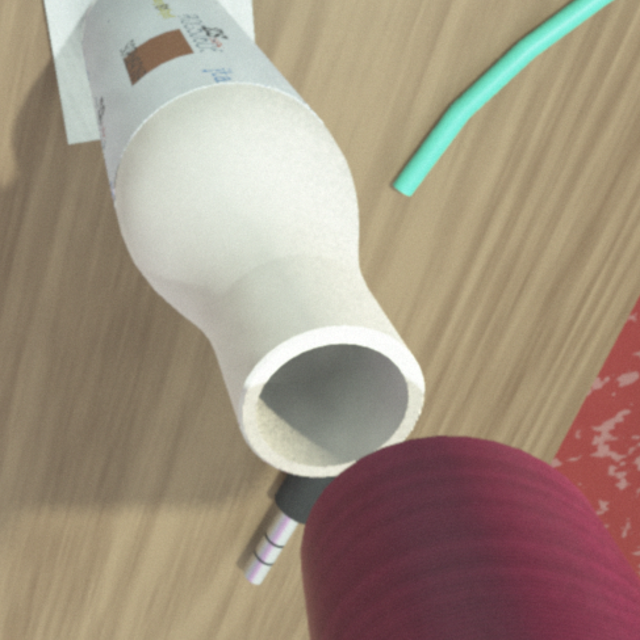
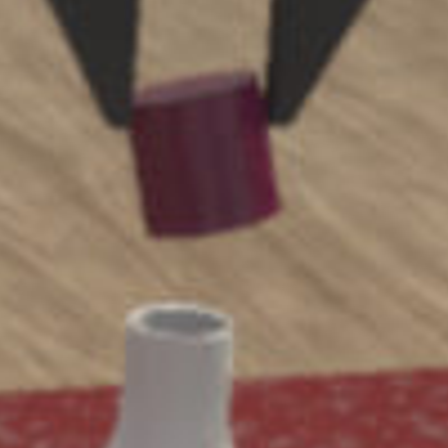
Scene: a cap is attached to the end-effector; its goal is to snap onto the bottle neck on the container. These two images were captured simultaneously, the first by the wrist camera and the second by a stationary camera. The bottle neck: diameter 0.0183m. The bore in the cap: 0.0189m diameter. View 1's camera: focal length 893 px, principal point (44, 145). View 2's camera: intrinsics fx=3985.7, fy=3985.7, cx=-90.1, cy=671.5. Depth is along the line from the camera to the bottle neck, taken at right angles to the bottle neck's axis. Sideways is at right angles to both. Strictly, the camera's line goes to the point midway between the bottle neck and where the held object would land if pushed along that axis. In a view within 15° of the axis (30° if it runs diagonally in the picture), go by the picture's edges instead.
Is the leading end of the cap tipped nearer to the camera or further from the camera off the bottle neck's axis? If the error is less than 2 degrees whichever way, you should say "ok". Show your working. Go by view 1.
If it were straight, the cap would be seen about 52° from end-on
It's seen about 38° from end-on
Its rear end leans 52 - 38 = 14° nearer to the camera, so its leading end points further from the camera
=> further

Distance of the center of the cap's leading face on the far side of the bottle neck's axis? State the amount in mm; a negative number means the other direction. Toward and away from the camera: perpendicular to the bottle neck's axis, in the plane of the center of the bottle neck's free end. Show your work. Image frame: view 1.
View 1: leading end at (450, 564), bottle neck at (332, 406)
View 2: leading end at (214, 222), bottle neck at (181, 321)
Let g be the gap along the axis, d the offset away from view 1's camera, and s the offset to the right in view 1
s ≈ 2.9 mm
In view 1 it looks 14.2 mm out along the axis: 0.68 g + 0.74 d - 0.02 s = 14.2
In view 2 it looks 16.9 mm out along the axis: 0.95 g - 0.21 d + 0.22 s = 16.9
Solving: g = 17.8 mm, d = 2.9 mm
=> 2.9

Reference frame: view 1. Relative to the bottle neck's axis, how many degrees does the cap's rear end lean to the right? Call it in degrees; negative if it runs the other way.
-6

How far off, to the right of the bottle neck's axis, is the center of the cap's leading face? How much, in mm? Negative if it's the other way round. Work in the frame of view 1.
2.9
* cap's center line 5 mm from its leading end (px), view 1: (466, 609)
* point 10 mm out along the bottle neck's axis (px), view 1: (368, 481)
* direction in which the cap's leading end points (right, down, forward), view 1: [0.19, -0.22, 0.96]
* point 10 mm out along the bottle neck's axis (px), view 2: (185, 264)
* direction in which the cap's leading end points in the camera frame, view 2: [0.20, 0.94, 0.28]
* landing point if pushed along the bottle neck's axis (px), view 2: (206, 323)
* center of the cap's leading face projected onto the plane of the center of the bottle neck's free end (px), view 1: (371, 417)

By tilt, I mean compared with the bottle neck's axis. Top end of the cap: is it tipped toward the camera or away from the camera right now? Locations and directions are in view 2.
away

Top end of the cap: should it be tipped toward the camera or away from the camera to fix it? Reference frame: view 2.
toward
